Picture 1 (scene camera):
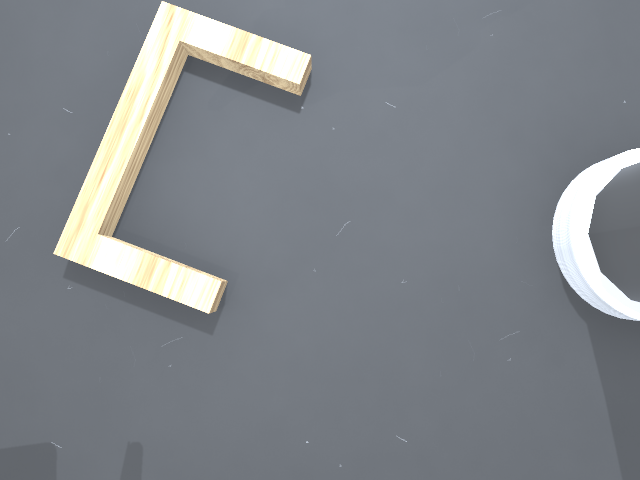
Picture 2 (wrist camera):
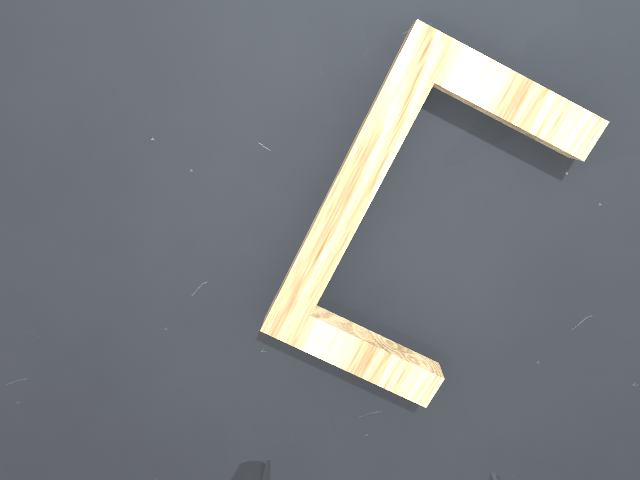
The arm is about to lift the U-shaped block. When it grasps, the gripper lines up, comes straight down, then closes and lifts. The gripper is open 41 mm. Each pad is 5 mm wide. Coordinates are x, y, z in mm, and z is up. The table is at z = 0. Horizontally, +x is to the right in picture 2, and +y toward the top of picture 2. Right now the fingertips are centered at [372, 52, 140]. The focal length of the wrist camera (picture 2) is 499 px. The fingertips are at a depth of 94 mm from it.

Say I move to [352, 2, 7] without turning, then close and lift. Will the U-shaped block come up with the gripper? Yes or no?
No

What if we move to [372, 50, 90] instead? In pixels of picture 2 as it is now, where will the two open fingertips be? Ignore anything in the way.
[294, 354] and [438, 361]

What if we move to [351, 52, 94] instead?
[217, 351] and [363, 358]

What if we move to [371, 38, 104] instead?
[287, 418] and [441, 426]

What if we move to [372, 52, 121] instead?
[281, 411] and [464, 421]

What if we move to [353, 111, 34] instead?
[252, 127] and [365, 131]
